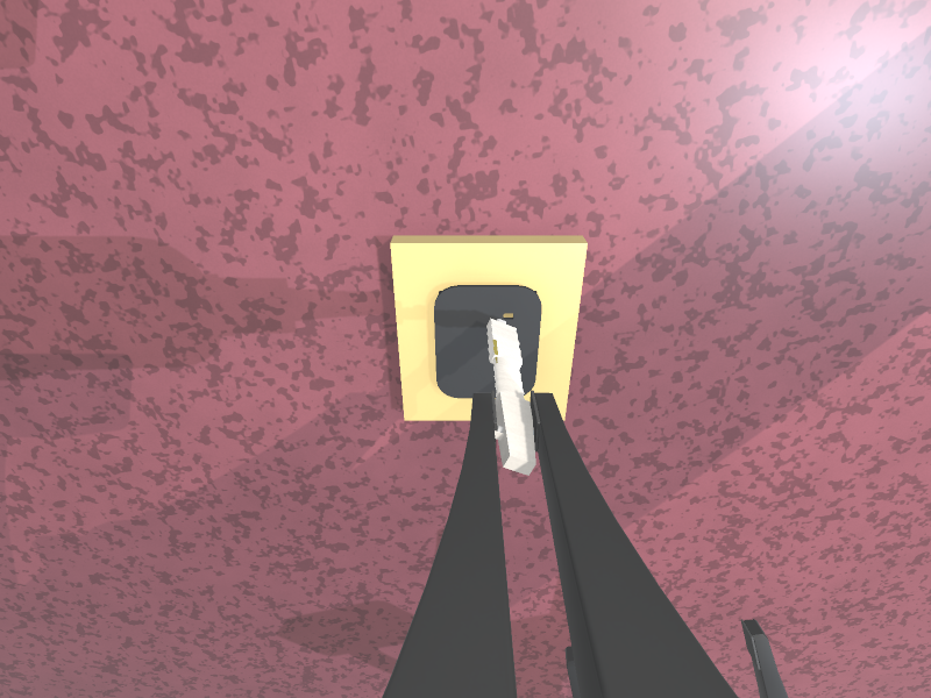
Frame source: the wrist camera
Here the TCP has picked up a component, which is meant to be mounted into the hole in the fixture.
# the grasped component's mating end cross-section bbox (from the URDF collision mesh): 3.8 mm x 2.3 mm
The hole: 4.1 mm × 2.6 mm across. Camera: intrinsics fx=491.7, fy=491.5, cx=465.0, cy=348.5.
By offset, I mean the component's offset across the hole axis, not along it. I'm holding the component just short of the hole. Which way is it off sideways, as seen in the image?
Left.
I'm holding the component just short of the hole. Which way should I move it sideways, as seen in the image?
Right.
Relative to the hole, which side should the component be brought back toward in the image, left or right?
Right
